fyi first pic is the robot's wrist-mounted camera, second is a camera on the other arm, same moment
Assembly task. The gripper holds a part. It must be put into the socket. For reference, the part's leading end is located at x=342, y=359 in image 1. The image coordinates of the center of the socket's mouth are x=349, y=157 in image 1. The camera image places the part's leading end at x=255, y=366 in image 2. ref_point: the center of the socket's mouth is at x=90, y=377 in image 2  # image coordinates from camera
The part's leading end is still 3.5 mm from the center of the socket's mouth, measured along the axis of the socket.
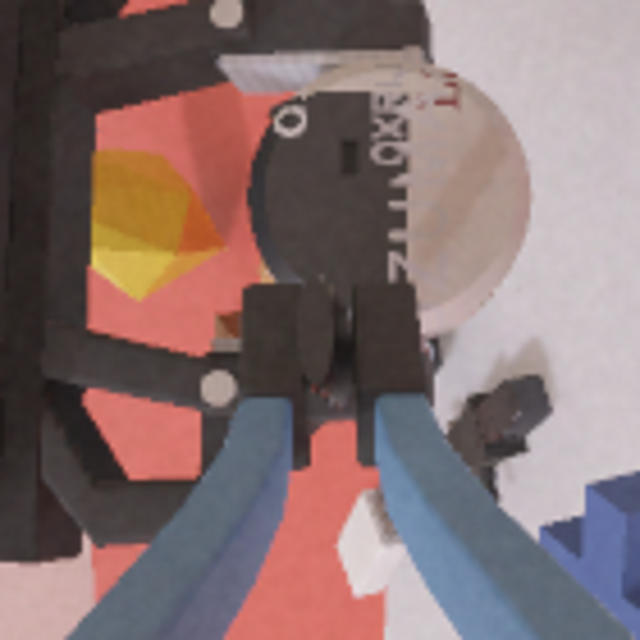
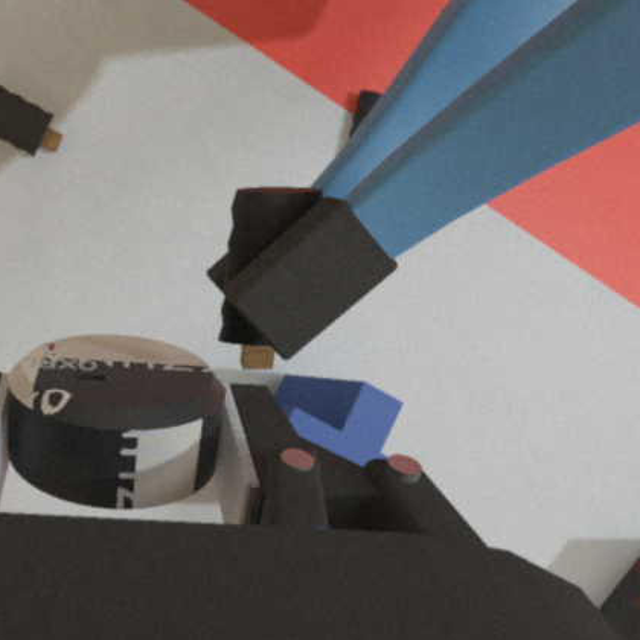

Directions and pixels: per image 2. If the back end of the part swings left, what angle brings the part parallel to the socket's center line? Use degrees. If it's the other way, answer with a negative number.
-2

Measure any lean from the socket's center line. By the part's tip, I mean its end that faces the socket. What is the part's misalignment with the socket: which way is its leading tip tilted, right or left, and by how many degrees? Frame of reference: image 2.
Right, 2 degrees

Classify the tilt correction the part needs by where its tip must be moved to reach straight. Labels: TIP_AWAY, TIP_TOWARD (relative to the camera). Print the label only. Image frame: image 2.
TIP_TOWARD

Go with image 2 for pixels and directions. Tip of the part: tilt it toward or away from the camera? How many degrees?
Toward, 5°

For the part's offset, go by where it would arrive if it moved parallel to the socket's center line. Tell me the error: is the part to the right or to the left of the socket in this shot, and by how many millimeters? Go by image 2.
To the right, 26.0 millimeters

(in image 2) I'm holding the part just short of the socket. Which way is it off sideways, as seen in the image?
Right.
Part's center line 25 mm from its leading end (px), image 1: x=318, y=333
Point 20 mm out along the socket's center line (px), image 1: x=345, y=124
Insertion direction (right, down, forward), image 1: [0.07, 0.32, 0.94]
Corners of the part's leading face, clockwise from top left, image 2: x=239, y=364, x=269, y=363, x=272, y=369, x=242, y=370
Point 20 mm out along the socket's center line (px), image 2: x=96, y=255
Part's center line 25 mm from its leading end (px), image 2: x=277, y=209
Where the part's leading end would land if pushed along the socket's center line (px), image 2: x=252, y=387
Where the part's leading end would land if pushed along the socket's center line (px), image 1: x=343, y=361
